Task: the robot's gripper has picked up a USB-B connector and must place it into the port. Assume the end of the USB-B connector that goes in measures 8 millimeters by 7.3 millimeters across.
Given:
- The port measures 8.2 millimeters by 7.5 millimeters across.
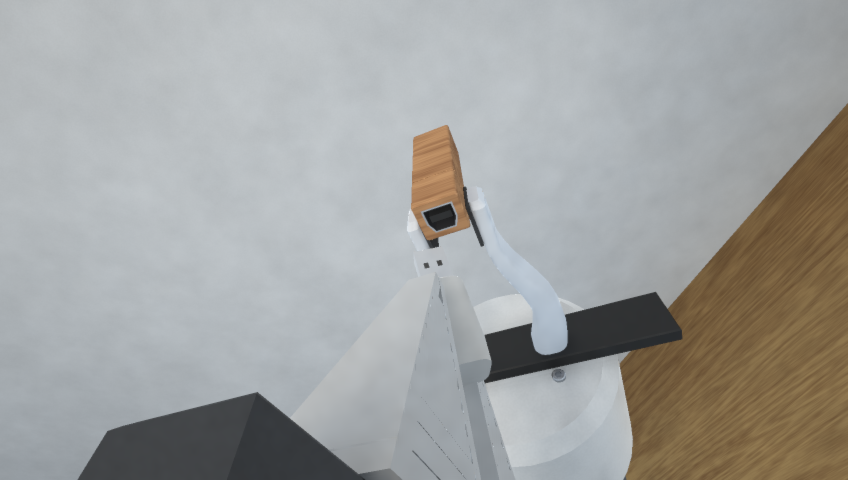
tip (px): (427, 257)
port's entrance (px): (441, 218)
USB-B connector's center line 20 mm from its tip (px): (448, 317)
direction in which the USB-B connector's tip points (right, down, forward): [-0.24, -0.70, 0.68]
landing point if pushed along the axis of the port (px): (427, 237)
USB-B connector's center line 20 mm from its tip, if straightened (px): (429, 313)
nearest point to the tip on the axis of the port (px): (442, 238)
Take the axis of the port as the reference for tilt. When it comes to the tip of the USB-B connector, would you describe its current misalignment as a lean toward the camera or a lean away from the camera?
Toward
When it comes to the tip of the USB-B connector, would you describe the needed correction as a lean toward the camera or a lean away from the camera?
Away
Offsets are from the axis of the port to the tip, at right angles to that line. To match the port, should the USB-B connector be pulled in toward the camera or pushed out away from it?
Pulled in
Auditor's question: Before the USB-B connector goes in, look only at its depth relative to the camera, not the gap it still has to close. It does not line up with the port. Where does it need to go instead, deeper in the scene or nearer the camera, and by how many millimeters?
Nearer the camera, 6.6 mm
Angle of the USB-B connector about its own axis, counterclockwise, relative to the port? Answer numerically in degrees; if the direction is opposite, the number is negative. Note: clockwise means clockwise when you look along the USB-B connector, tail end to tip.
-20
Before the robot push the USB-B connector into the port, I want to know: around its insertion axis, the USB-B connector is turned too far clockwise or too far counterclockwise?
Too far clockwise
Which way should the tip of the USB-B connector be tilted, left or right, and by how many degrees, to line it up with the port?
Right, 13 degrees
